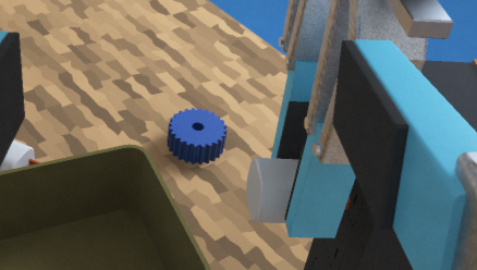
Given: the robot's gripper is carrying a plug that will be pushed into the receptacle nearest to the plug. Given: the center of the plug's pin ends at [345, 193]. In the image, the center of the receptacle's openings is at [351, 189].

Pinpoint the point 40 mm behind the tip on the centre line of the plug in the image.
[259, 189]
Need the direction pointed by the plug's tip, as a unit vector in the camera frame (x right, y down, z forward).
[0.99, 0.06, 0.15]
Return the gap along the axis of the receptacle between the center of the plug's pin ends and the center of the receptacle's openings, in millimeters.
6 mm
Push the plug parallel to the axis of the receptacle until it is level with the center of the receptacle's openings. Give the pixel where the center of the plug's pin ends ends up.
[358, 193]
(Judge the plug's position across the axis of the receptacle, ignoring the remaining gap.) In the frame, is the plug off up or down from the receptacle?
down
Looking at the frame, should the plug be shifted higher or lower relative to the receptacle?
Higher
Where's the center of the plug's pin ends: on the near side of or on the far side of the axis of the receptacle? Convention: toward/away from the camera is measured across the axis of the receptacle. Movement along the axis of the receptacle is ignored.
near side
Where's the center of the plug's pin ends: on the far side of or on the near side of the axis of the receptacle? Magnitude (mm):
near side, 10 mm
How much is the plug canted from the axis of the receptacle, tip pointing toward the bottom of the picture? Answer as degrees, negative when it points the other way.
1
